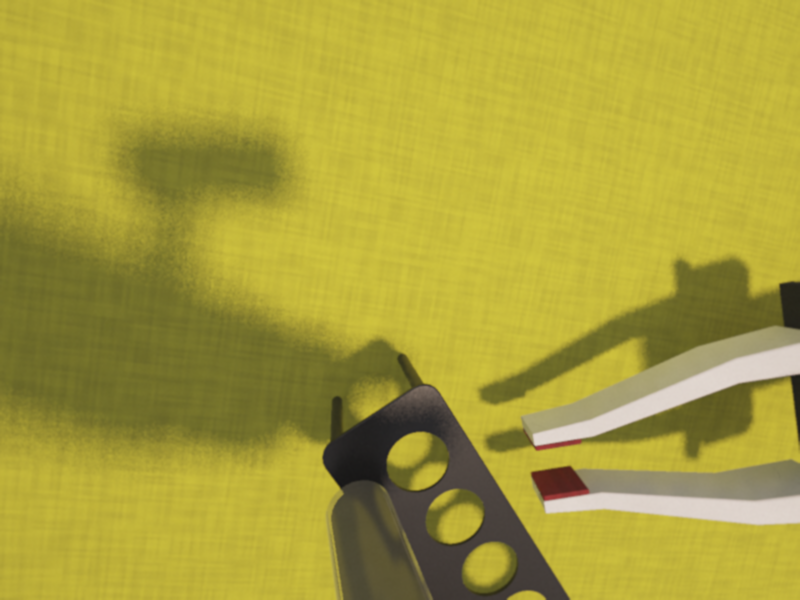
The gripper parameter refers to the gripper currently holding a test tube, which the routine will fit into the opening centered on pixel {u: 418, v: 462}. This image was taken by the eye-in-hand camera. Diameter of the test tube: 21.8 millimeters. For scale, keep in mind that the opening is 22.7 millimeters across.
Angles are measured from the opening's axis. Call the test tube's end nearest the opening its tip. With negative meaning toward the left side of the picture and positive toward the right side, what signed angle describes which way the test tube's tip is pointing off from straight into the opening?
-6.5°
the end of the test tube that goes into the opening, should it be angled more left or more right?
right
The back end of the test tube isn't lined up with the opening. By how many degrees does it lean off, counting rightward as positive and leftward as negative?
+6.5°
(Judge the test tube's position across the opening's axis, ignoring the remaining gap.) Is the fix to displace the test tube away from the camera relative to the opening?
No
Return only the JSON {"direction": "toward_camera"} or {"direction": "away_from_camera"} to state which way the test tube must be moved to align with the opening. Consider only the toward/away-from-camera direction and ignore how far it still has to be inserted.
{"direction": "toward_camera"}
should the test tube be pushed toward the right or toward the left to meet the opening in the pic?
toward the right
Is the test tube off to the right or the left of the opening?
It's off to the left.
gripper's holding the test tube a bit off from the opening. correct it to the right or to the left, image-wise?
to the right
